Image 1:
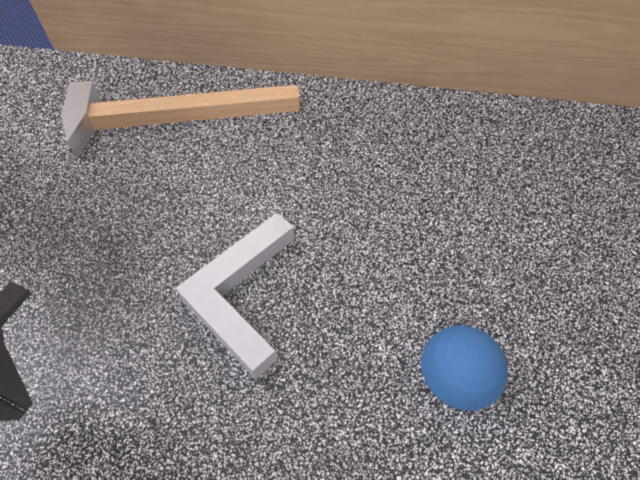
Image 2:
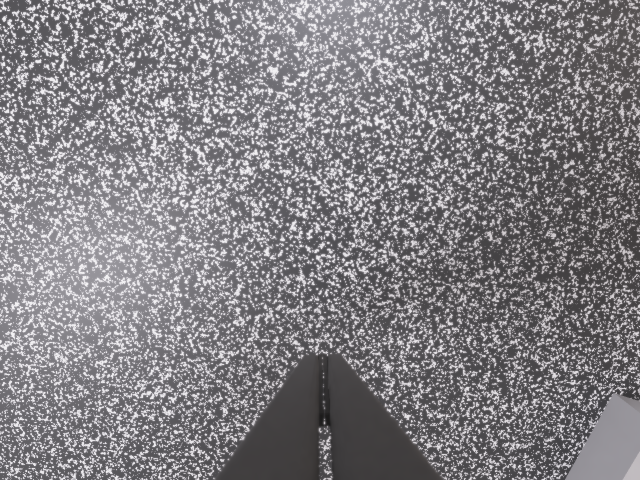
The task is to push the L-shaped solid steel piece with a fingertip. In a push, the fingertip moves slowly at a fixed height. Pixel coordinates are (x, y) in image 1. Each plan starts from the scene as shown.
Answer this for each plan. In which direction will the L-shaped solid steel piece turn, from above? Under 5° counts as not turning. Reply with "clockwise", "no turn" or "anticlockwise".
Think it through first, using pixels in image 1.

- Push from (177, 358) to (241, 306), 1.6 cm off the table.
Center of mass: (236, 289)
Looking along the push, its line passes 1.9 cm right of the center of mass.
Pushing on the right turns it counterclockwise.
Answer: anticlockwise

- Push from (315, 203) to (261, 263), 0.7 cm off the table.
Center of mass: (236, 289)
The line of the push goes through the center of mass.
That leaves almost no lever to turn it.
Answer: no turn

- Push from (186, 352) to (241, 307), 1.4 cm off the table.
Center of mass: (236, 289)
Looking along the push, its line passes 1.9 cm right of the center of mass.
Pushing on the right turns it counterclockwise.
Answer: anticlockwise

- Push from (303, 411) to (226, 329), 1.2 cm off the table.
Center of mass: (236, 289)
Looking along the push, its line passes 3.1 cm left of the center of mass.
Pushing on the left turns it clockwise.
Answer: clockwise

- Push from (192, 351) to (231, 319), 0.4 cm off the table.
Center of mass: (236, 289)
Looking along the push, its line passes 1.7 cm right of the center of mass.
Pushing on the right turns it counterclockwise.
Answer: anticlockwise

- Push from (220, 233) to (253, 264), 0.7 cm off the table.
Center of mass: (236, 289)
Looking along the push, its line passes 2.8 cm left of the center of mass.
Pushing on the left turns it clockwise.
Answer: clockwise
